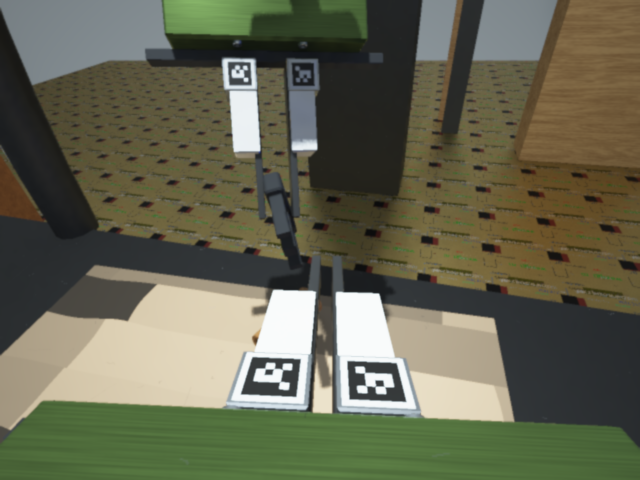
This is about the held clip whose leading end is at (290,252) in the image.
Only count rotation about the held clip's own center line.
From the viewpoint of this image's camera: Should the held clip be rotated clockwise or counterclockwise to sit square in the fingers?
Clockwise
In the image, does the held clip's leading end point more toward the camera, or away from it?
Toward
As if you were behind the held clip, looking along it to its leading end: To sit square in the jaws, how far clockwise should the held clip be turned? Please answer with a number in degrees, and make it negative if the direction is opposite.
-14
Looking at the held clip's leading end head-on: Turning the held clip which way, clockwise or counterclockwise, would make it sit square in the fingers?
Clockwise
